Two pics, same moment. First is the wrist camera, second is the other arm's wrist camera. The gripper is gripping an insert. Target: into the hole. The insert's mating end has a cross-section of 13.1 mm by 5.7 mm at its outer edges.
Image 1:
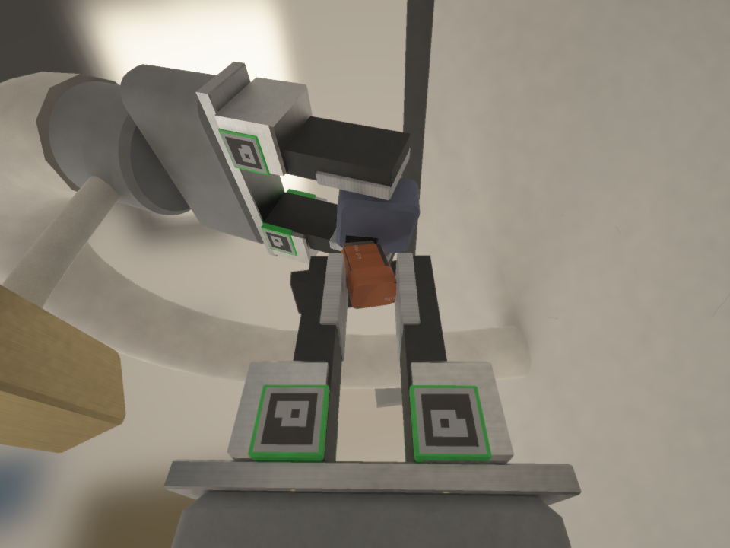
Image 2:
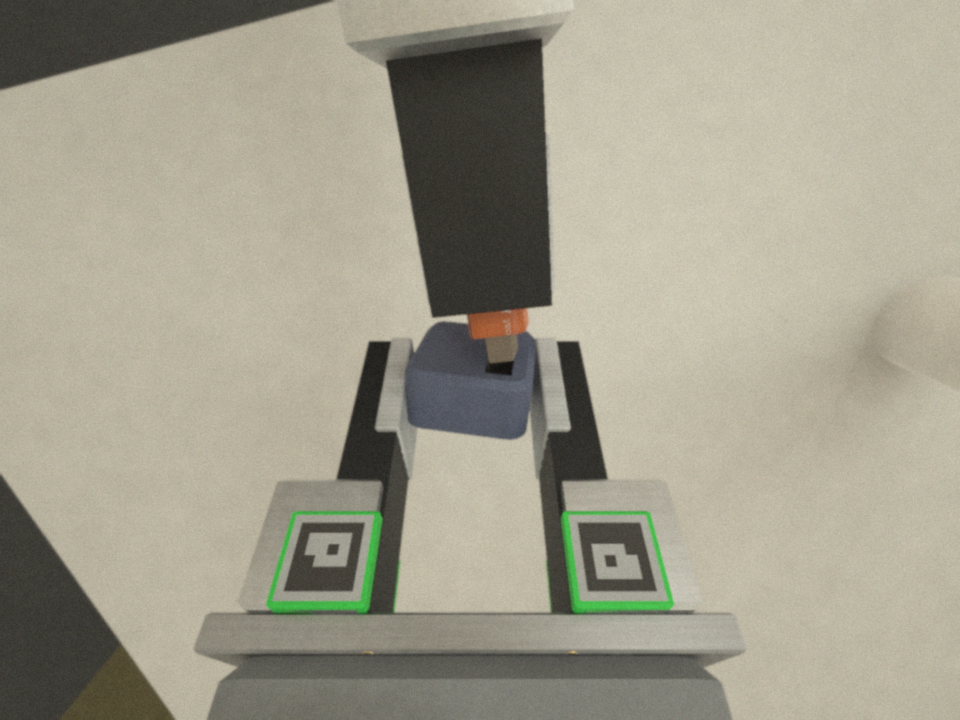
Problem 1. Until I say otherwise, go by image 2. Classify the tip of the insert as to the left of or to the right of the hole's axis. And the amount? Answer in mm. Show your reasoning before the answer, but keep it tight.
Tip at [504, 355], hole at [500, 360]
Gap along the axis ≈ 2.4 mm
Pushed straight in, it lands at [503, 363]
Its miss has a component of 3.2 px to the right
Scale that way ≈ 4.0 px/mm
Offset = 3.2 / 4.0 = 0.8 mm
=> 0.8 mm right
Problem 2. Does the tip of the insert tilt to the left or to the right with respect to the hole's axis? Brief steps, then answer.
Tip at [504, 355]
10 mm back along its center line: [498, 315]
If it were straight, that would be at [507, 318]
The difference has a component of 9.3 px to the left
At about 4.21 px/mm, that's 9.3 / 4.21 = 2.2 mm
Its tail end leans asin(2.2 / 10) = 13° that way, so its tip points to the right
=> Right
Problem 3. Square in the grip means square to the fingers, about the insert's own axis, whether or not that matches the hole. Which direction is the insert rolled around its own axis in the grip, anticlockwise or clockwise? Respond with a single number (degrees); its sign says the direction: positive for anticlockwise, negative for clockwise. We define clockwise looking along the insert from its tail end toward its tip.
-7
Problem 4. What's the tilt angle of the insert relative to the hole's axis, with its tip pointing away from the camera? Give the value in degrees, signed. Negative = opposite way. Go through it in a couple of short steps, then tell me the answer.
If it were straight, the insert would be seen about 61° from end-on
It's seen about 77° from end-on
Its tail end leans 77 - 61 = 16° further from the camera, so its tip points nearer to the camera
=> -16
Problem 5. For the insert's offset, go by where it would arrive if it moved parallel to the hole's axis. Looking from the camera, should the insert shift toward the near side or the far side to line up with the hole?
Far side
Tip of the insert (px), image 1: [357, 246]
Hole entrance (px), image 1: [361, 241]
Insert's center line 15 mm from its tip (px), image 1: [366, 270]
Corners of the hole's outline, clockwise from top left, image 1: [345, 235], [378, 238], [376, 247], [345, 244]
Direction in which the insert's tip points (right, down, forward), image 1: [-0.24, -0.70, 0.68]
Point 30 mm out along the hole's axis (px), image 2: [510, 240]
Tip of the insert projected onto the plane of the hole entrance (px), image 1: [357, 242]
